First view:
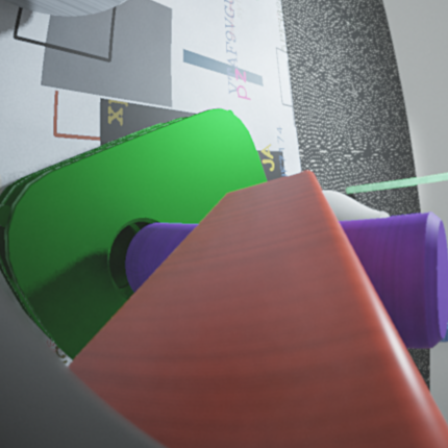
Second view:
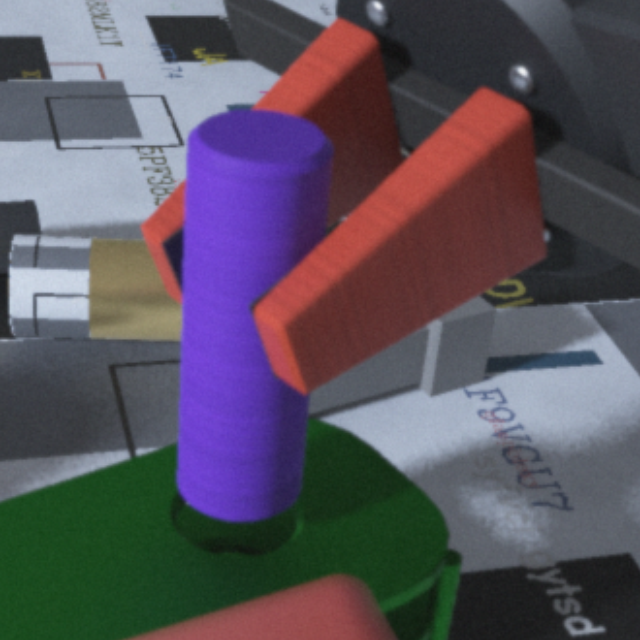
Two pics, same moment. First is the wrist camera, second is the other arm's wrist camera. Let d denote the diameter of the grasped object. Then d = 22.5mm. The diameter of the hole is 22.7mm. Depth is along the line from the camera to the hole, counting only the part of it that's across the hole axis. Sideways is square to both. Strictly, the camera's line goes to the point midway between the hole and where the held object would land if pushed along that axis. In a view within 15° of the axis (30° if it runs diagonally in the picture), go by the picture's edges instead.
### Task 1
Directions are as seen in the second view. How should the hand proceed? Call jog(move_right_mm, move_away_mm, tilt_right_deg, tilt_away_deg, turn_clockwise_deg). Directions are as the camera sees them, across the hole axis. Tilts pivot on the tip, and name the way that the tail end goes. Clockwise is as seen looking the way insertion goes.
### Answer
jog(0.0, 0.0, 0, 0, 0)
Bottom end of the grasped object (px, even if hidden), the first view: x=158, y=264
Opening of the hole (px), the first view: x=146, y=261
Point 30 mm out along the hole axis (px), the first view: x=224, y=274
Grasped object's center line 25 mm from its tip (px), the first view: x=227, y=275
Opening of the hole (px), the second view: x=237, y=512
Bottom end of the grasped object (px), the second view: x=239, y=487
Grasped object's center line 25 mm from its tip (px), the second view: x=246, y=374
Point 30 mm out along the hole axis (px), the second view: x=245, y=378
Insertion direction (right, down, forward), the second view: [-0.10, 0.81, 0.58]
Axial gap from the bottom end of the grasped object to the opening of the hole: 6 mm
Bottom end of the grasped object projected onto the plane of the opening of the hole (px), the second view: x=237, y=512
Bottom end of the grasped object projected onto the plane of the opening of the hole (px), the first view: x=146, y=261
